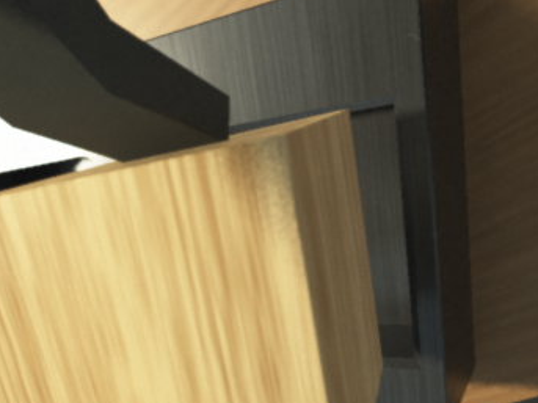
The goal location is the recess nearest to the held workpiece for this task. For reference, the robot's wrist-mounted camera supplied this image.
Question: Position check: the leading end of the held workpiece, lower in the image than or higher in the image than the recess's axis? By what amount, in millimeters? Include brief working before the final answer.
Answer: Leading end at [242, 262], recess at [282, 249]
Gap along the axis ≈ 26.9 mm
Pushed straight in, it lands at [292, 231]
Its miss has a component of 19.3 px up in the image
Scale that way ≈ 3.85 px/mm
Offset = 19.3 / 3.85 = 5.0 mm
=> 5.0 mm higher
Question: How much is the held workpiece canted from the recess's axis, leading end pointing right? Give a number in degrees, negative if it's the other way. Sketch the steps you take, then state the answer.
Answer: Leading end at [242, 262]
50 mm back along its center line: [145, 355]
If it were straight, that would be at [90, 355]
The difference has a component of 54.0 px right
At about 5.64 px/mm, that's 54.0 / 5.64 = 9.6 mm
Its rear end leans asin(9.6 / 50) = 11° that way, so its leading end points left
=> -11
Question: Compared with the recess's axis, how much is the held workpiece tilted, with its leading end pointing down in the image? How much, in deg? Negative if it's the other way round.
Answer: 3
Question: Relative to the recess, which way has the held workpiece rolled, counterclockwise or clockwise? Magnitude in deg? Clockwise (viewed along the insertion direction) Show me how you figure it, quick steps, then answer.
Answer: Across its leading end, its midline runs from [217, 138] to [264, 371]
Matched to the recess, that would run from [221, 137] to [261, 372]
So it's rolled about 2° counterclockwise
=> 2° counterclockwise
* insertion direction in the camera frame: [0.53, -0.37, 0.77]
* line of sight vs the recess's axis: 29°
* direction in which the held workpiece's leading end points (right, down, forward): [0.35, -0.36, 0.86]
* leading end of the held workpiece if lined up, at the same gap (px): [232, 282]
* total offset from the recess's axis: 5.5 mm
